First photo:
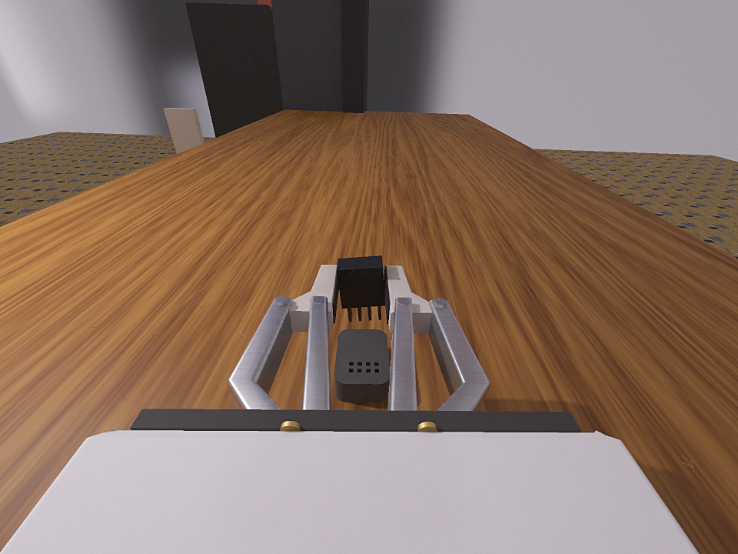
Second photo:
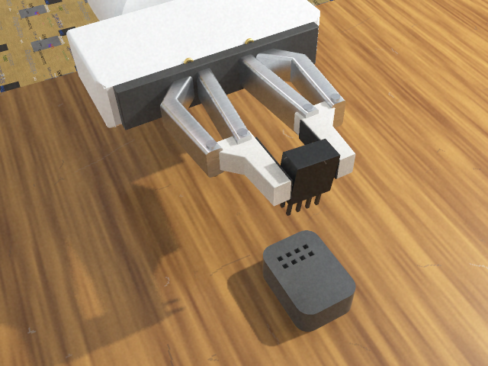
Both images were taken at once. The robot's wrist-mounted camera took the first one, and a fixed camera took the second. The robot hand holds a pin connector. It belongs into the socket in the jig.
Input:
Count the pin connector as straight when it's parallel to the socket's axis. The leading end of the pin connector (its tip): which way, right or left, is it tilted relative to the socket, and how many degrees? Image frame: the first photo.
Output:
Right, 6°

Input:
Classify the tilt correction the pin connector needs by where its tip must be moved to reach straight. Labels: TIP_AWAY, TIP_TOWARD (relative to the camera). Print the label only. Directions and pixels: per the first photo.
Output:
TIP_AWAY

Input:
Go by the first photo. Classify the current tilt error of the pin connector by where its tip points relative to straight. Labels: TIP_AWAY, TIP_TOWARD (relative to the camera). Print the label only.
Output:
TIP_TOWARD

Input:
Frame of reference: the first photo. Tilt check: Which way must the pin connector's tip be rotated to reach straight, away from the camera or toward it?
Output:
The tip must be rotated 2° away from the camera.
